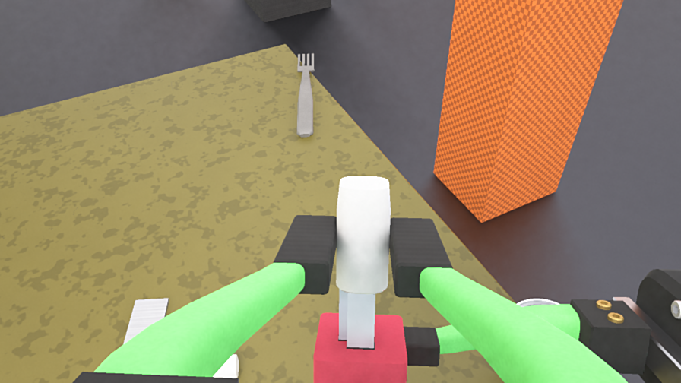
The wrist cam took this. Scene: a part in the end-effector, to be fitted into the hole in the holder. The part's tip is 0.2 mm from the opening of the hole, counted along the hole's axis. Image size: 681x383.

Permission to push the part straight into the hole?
Yes. It's lined up and straight, so slide it straight in.
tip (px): [360, 335]
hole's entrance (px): [360, 336]
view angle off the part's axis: 59°
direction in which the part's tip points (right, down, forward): [-0.01, 0.96, 0.26]
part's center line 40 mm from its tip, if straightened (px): [364, 185]
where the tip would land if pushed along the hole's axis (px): [360, 336]
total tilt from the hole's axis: 0°
